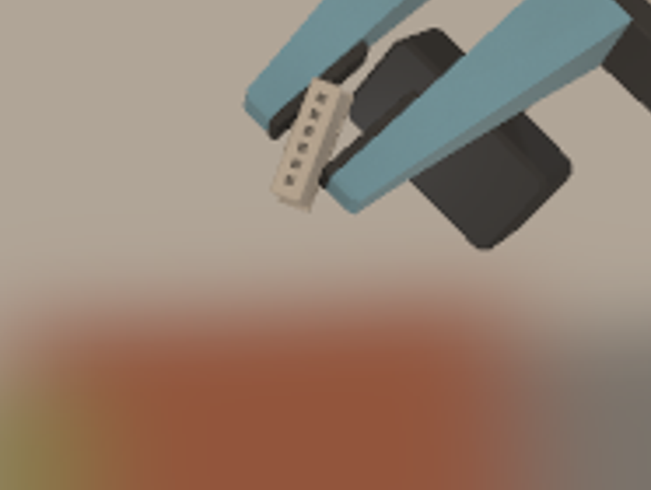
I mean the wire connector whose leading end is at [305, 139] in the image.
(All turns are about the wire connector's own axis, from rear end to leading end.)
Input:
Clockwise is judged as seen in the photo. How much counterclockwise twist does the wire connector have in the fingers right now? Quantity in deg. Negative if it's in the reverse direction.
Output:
+23

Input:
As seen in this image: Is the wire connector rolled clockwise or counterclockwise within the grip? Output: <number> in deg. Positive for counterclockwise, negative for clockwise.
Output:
+23

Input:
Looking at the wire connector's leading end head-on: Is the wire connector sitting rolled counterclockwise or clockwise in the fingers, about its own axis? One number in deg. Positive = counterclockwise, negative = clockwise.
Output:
+23

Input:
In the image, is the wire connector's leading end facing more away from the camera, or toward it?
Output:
toward
